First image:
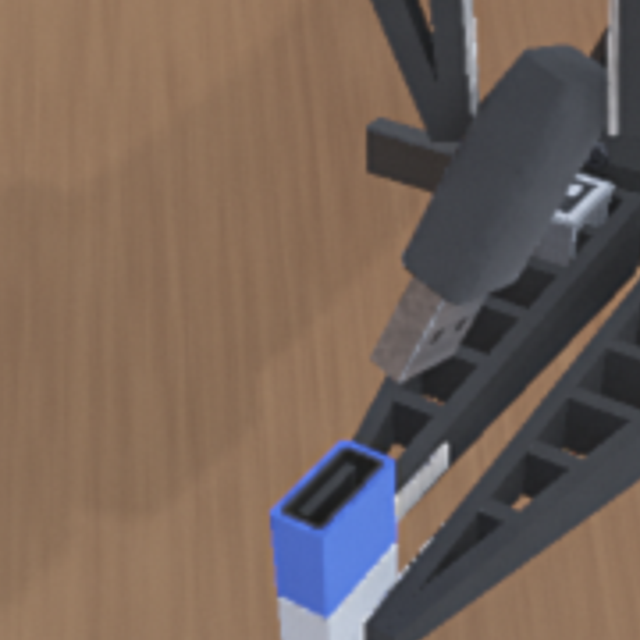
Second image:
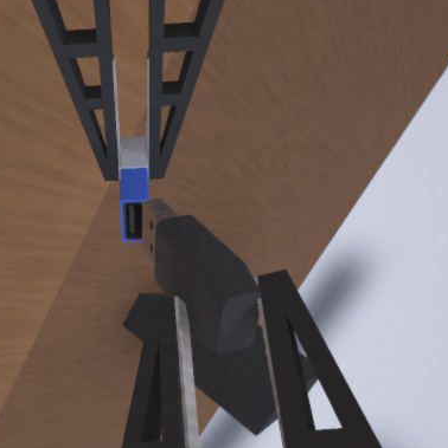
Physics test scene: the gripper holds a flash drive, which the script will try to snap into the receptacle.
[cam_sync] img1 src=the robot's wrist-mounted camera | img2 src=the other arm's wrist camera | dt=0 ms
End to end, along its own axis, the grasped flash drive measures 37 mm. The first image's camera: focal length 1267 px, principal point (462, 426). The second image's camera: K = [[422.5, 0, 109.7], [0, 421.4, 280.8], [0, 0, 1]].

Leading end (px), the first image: (411, 357)
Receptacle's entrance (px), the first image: (333, 486)
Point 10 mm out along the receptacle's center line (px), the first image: (330, 418)
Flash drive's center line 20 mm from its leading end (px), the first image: (492, 210)
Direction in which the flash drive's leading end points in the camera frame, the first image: [-0.44, 0.73, 0.52]
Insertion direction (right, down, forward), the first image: [-0.03, 0.77, 0.64]
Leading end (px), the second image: (151, 223)
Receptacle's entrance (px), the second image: (135, 221)
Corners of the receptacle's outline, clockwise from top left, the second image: (125, 204), (144, 203), (144, 237), (127, 238)
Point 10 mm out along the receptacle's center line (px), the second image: (136, 249)
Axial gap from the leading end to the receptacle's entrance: 12.7 mm
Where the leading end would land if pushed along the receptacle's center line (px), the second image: (149, 188)
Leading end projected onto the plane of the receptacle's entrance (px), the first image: (411, 444)

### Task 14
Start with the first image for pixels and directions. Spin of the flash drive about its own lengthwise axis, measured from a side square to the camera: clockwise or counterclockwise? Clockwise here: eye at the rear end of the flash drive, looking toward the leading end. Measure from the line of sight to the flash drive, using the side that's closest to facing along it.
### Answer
Clockwise

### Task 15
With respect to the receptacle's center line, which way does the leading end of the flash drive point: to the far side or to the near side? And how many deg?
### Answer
2.4° to the near side

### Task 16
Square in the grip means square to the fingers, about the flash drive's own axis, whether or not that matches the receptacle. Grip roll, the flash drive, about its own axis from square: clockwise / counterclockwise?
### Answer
Clockwise

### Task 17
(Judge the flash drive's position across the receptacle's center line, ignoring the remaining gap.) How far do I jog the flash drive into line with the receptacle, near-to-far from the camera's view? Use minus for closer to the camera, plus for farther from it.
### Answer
-7.0 mm

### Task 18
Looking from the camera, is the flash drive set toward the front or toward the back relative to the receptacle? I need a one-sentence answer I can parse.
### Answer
It is set toward the back.

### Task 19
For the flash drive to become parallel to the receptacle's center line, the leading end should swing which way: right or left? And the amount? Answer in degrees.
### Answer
24.7° right

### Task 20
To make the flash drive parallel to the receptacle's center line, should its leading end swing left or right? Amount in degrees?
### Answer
24.7° right

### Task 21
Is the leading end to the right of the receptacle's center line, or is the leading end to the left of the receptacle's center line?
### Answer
Right

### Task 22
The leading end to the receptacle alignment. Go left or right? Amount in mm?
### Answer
9.0 mm left
